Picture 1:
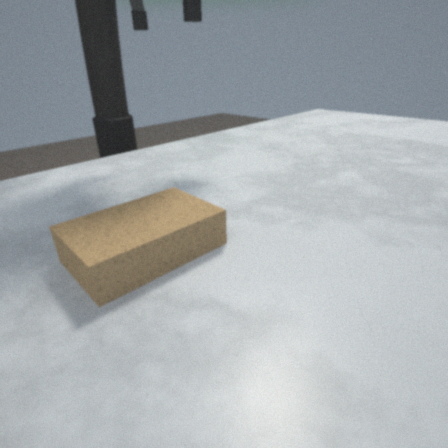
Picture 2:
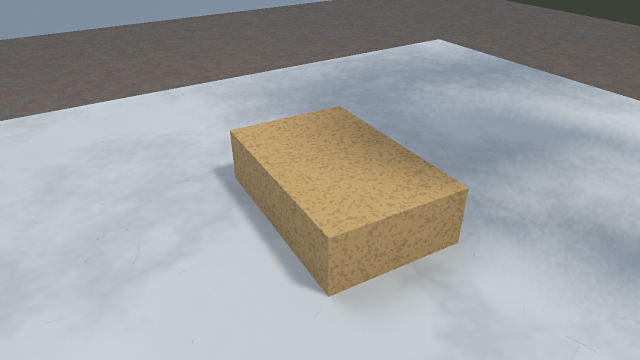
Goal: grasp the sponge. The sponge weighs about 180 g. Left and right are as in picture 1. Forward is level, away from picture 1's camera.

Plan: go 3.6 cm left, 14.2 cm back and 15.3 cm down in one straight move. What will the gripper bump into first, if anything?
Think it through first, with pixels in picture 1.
Path of the gripper's tip: (164, 26) to (119, 201)
Height above the table: 16.7 cm to 1.4 cm
After 19.1 cm, a finger hits the sponge at (142, 198).
Answer: The sponge
